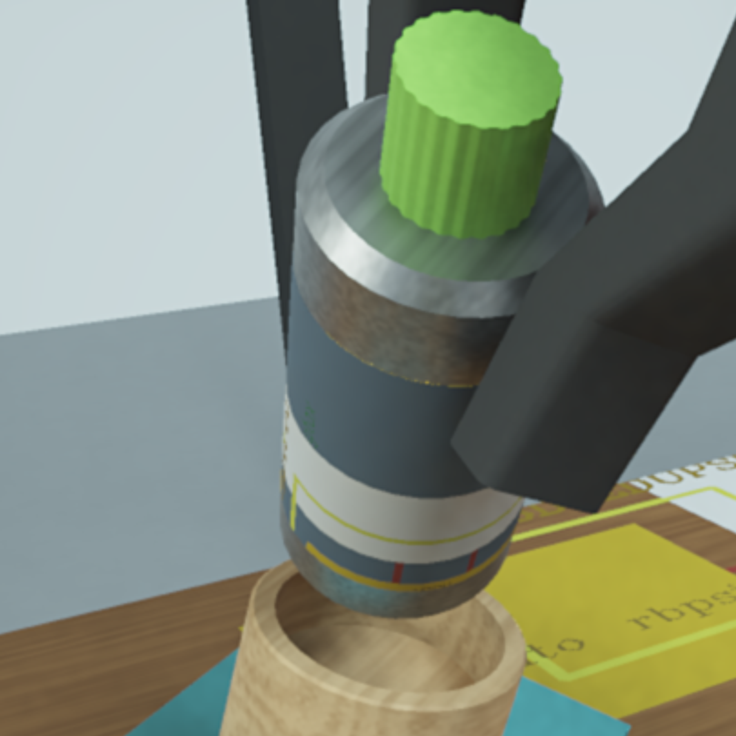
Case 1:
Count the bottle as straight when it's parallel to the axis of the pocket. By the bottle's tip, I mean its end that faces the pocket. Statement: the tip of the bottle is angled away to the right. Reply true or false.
true
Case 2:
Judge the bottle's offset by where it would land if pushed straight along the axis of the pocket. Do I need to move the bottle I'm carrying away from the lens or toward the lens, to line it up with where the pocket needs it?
I need to move it away from the lens.
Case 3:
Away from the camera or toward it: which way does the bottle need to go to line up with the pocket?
away
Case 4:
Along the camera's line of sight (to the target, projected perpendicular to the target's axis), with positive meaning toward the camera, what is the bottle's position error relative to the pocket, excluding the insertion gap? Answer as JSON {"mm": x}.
{"mm": 1}
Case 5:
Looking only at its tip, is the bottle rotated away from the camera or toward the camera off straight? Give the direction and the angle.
Away from the camera, 30°
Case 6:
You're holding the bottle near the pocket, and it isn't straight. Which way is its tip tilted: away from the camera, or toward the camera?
away
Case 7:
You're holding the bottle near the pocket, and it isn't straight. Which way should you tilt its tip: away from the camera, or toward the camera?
toward
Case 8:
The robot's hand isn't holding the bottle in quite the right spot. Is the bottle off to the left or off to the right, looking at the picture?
It's off to the left.
